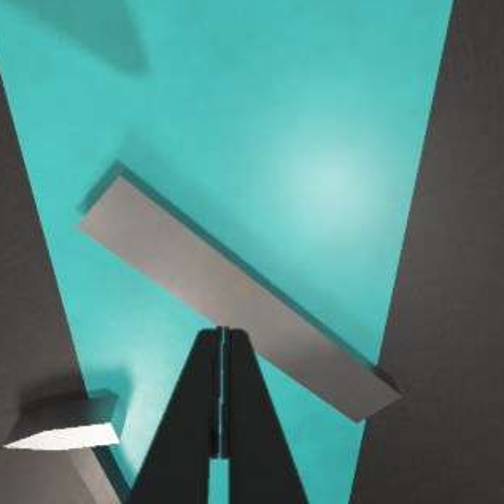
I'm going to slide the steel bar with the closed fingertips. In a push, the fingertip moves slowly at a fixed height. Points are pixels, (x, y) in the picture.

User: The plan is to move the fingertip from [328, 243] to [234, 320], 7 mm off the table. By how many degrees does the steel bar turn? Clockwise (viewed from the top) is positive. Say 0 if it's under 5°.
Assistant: -18
